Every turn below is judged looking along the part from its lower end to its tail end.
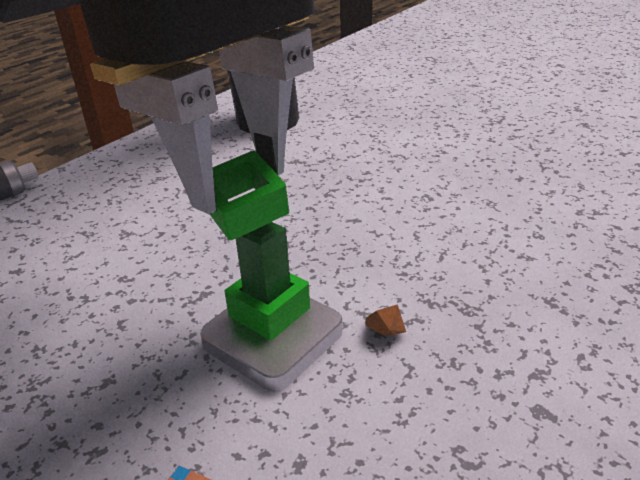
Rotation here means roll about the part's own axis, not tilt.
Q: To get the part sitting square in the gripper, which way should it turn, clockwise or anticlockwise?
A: clockwise
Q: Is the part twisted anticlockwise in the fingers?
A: yes
